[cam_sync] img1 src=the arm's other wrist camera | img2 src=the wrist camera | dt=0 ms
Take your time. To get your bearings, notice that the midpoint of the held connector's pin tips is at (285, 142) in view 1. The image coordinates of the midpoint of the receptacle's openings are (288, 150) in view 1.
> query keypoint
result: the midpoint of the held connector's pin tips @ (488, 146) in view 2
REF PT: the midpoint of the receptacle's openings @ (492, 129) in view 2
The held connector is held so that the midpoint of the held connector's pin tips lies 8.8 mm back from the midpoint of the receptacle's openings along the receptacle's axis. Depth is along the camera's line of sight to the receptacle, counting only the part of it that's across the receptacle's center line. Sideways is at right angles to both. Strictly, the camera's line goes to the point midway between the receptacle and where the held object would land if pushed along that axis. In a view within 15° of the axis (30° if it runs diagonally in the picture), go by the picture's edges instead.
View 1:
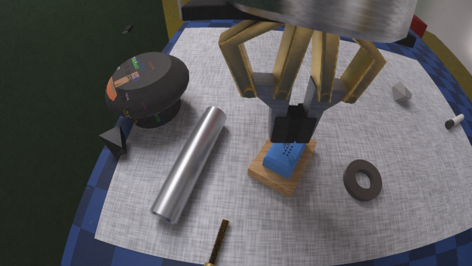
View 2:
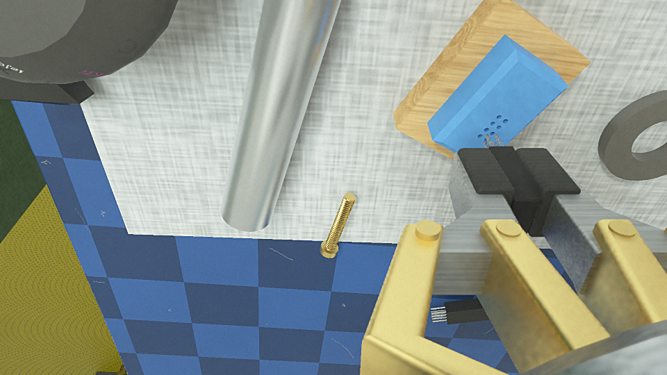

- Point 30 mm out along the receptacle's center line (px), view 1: (298, 120)
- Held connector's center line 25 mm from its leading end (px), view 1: (294, 116)
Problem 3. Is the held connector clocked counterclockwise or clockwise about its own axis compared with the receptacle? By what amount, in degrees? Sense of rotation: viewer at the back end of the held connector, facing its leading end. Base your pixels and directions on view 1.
Counterclockwise, 31°
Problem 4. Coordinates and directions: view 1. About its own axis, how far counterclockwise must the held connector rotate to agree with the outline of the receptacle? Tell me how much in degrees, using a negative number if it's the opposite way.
-31
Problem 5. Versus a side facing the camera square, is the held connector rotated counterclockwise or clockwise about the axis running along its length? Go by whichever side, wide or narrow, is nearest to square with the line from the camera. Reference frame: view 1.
Counterclockwise
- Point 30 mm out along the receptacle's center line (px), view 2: (527, 197)
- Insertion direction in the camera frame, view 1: [-0.01, 0.61, 0.80]
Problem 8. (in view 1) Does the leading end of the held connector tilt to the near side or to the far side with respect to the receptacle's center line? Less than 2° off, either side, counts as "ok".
ok
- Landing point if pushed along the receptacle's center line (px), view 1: (282, 150)
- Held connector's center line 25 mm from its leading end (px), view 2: (516, 208)
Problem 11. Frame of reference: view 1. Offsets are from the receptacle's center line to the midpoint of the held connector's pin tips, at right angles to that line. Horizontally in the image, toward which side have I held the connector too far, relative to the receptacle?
The left.
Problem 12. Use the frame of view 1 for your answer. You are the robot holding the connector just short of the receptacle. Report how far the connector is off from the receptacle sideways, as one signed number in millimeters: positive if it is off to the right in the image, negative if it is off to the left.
-3 mm
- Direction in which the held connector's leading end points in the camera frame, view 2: [0.00, -0.65, 0.76]
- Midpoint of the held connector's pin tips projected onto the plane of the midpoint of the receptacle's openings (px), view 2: (480, 129)
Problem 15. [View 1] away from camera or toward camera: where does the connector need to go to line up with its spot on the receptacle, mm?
away from camera, 2 mm
